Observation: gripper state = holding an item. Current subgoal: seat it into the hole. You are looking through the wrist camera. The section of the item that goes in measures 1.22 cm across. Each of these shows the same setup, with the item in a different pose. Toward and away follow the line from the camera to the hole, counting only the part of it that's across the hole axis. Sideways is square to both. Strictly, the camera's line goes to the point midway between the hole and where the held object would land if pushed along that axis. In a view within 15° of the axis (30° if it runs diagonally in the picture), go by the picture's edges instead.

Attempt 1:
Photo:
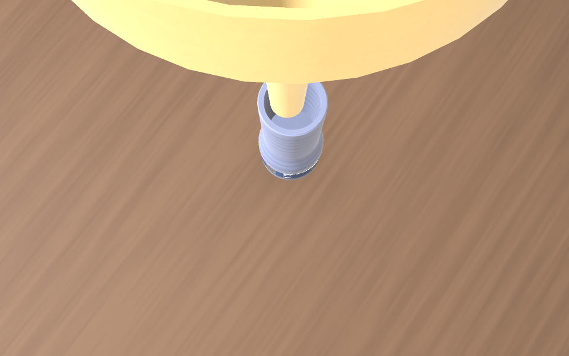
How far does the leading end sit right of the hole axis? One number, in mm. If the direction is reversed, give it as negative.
-1.7

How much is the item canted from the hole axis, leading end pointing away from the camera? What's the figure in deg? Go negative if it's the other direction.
0

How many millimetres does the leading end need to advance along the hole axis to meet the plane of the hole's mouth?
9.4 mm

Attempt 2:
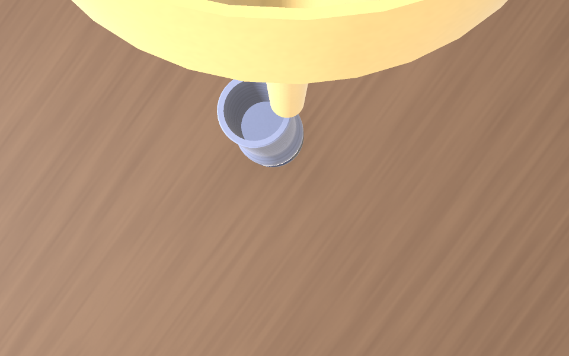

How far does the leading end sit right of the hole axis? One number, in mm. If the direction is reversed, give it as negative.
9.7

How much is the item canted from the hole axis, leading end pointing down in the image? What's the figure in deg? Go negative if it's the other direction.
9

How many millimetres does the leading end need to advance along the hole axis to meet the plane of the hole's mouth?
Unclear from nearly end-on: roughly 0 to 6 mm. A side view would settle it.

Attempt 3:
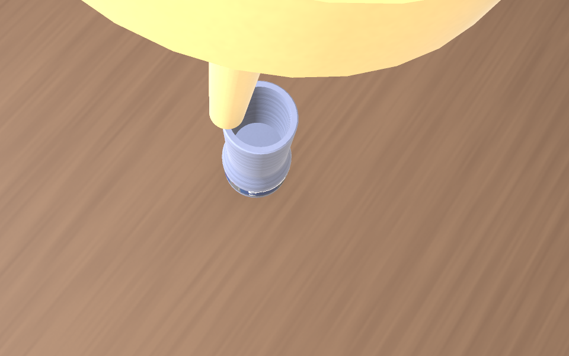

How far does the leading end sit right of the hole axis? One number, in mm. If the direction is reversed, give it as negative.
-9.3

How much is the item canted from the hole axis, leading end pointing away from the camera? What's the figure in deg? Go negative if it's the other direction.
-1

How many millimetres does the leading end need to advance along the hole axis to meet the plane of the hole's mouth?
0.7 mm

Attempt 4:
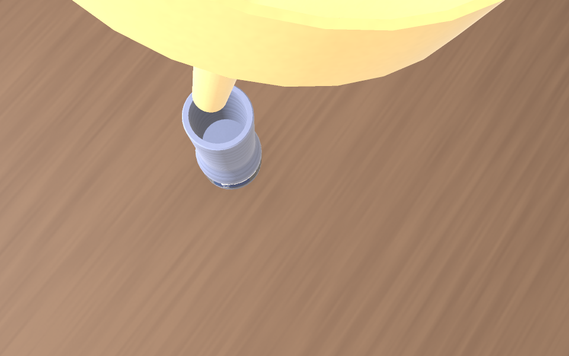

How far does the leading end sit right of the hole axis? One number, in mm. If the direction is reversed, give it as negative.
-0.6

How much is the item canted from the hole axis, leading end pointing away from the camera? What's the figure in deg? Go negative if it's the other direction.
4

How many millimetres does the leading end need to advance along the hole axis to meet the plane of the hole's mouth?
11.4 mm

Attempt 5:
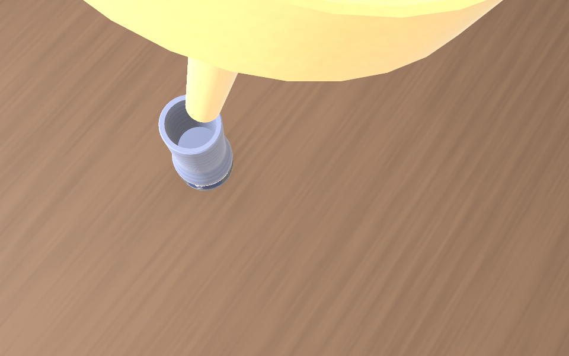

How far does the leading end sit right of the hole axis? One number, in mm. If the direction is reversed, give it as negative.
5.4

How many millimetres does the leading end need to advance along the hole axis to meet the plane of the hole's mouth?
30.5 mm

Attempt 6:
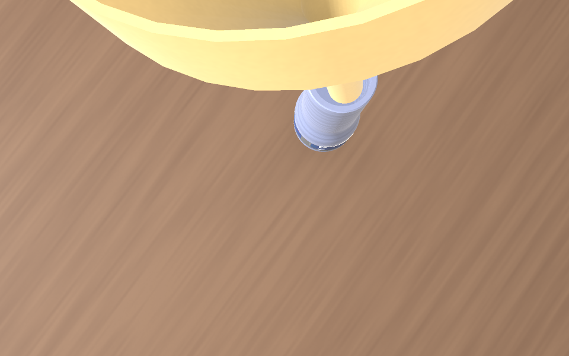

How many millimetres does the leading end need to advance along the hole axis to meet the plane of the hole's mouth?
8.8 mm

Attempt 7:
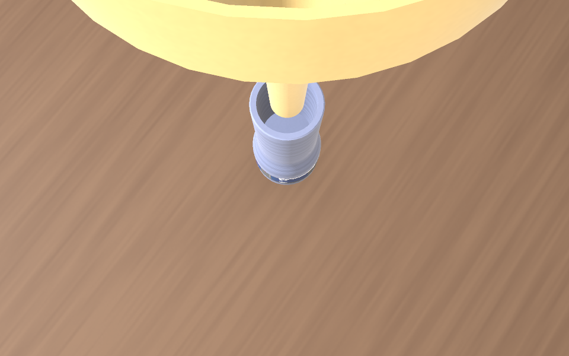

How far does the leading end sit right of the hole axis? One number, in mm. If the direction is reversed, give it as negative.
0.0

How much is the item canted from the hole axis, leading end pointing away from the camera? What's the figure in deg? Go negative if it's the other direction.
0

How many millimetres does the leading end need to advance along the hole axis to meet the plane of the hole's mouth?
1.4 mm

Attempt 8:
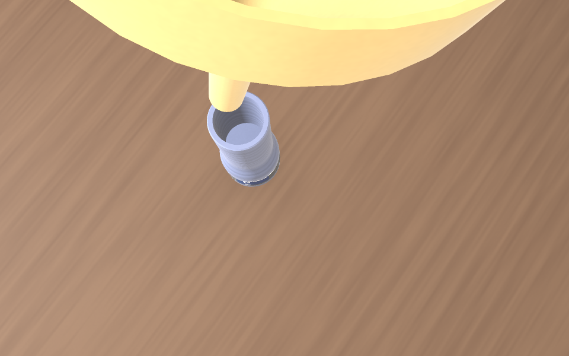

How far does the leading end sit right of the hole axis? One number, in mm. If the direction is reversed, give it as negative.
-0.8

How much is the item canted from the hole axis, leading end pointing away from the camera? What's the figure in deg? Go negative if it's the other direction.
5

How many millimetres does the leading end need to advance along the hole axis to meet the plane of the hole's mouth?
27.8 mm
